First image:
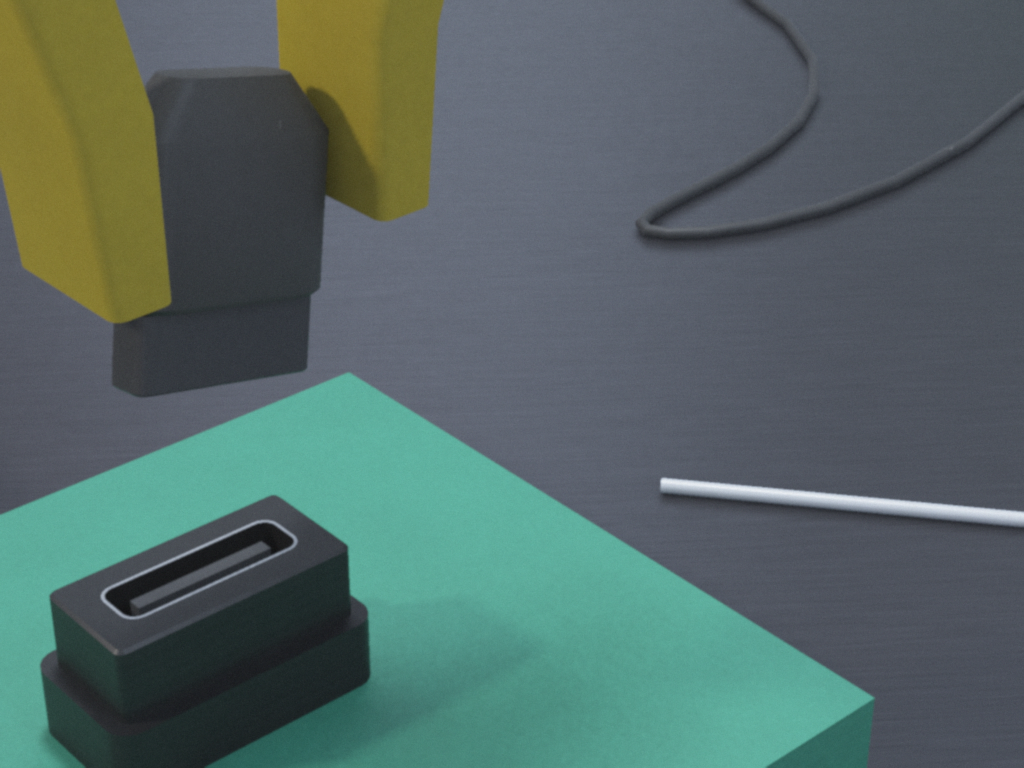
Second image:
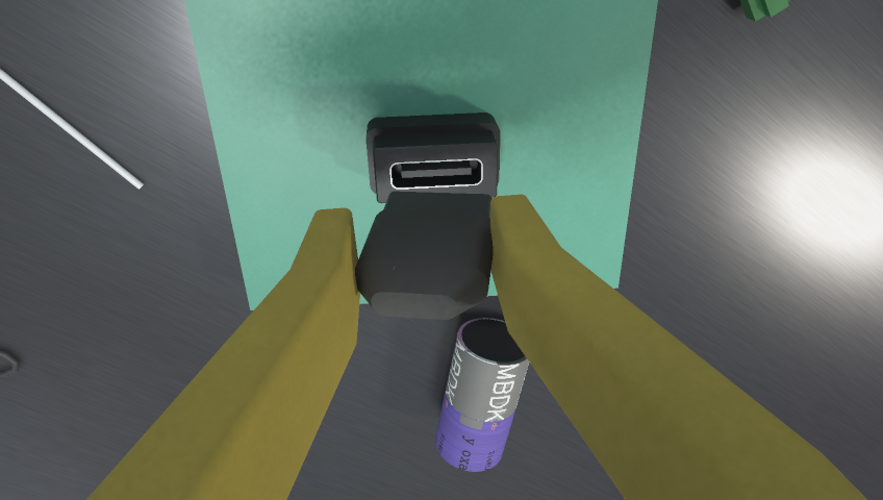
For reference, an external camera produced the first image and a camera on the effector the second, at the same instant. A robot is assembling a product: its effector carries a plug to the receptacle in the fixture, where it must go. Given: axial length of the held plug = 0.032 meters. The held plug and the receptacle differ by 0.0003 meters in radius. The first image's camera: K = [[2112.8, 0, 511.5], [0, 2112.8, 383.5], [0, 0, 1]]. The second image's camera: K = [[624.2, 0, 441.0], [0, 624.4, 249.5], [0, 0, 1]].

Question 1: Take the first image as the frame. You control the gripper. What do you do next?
Swing the plug's tail end 7° left and 13° toward the camera, pivoting on its leading end. Move the plug 2.8 mm left and 3.1 mm away from the camera. Then guide it straight in.
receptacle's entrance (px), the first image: (201, 568)
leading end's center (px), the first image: (211, 377)
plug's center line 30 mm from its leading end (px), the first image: (223, 96)
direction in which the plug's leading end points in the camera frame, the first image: [-0.08, 0.96, 0.28]
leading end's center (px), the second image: (440, 203)
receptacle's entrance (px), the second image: (436, 174)
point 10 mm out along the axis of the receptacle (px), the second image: (439, 190)
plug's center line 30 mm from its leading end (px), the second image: (416, 296)
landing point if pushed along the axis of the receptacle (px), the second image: (433, 158)
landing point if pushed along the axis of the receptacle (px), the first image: (227, 581)
